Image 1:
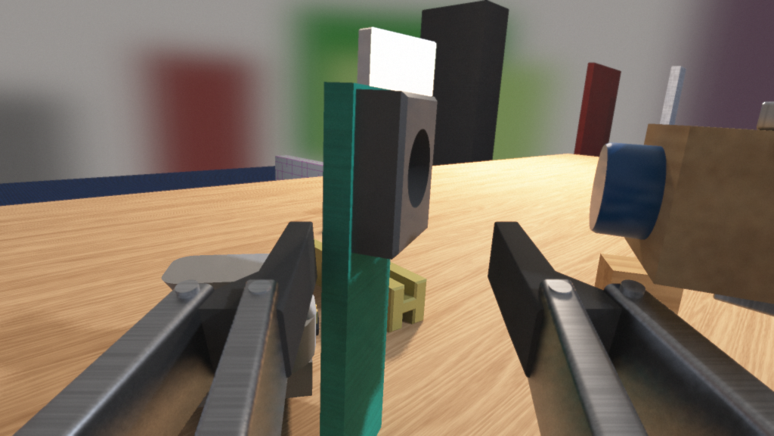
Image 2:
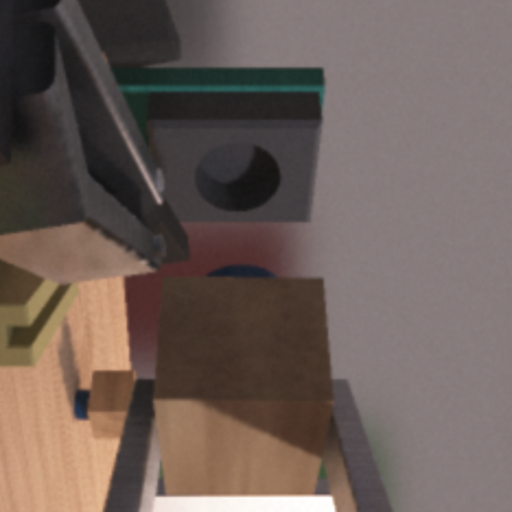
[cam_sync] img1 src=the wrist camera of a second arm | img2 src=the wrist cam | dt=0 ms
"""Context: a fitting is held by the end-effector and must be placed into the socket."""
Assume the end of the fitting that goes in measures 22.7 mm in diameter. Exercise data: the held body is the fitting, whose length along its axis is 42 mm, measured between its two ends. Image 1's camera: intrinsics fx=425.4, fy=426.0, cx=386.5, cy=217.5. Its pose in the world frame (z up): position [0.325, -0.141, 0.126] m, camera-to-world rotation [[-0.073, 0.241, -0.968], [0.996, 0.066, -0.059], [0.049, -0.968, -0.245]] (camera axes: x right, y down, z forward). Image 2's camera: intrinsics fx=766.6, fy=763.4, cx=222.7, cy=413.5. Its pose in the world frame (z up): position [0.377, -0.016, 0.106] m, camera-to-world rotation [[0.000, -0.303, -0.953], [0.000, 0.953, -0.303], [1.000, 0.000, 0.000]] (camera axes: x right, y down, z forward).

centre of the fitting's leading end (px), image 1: (597, 187)
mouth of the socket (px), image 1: (419, 168)
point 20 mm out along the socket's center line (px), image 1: (487, 175)
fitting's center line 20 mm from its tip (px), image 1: (690, 197)
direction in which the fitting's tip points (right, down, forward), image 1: [-0.94, -0.14, 0.32]
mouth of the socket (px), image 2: (237, 178)
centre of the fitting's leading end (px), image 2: (241, 297)
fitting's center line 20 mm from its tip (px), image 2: (241, 365)
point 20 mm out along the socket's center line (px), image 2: (238, 229)
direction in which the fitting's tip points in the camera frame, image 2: [0.01, -0.83, 0.55]
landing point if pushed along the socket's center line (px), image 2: (238, 163)
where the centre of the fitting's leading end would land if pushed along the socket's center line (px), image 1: (415, 170)
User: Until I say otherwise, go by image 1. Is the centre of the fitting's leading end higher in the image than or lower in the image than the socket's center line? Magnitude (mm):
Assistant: 0 mm
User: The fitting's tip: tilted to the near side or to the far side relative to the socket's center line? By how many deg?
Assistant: 0.1 degrees to the near side
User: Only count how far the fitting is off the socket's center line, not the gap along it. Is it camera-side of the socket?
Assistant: Yes.
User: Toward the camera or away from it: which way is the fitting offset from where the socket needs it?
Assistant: Toward
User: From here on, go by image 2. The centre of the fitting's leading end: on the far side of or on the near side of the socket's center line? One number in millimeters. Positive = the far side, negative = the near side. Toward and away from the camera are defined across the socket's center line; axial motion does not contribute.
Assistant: -5
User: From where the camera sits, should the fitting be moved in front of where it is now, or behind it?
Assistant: behind
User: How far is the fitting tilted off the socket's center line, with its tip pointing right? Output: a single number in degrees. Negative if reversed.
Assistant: 0.6
